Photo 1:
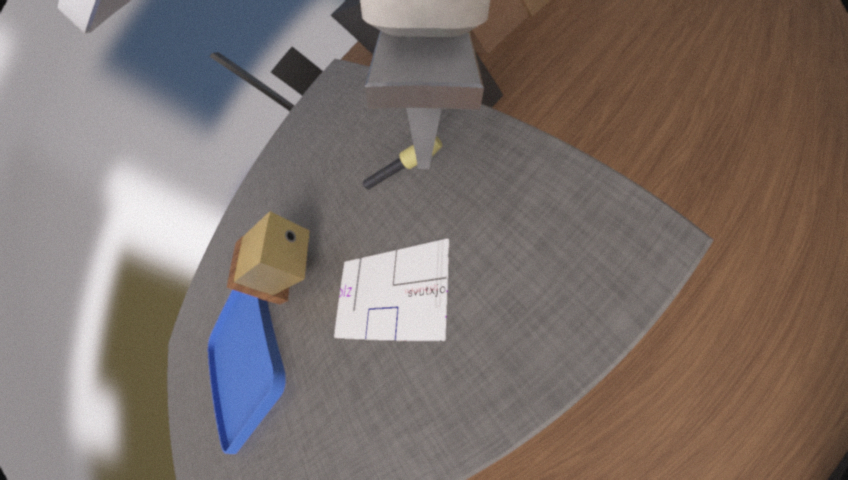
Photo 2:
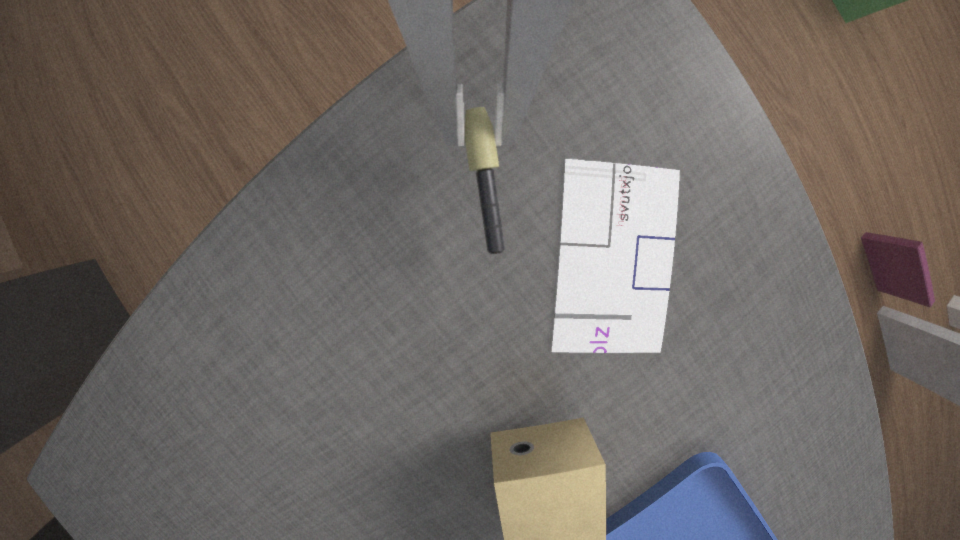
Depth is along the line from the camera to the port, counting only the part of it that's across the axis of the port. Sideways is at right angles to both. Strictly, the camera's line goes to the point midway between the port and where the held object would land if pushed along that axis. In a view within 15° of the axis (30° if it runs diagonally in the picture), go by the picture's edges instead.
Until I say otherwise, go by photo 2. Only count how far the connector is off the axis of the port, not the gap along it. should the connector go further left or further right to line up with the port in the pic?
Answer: further left
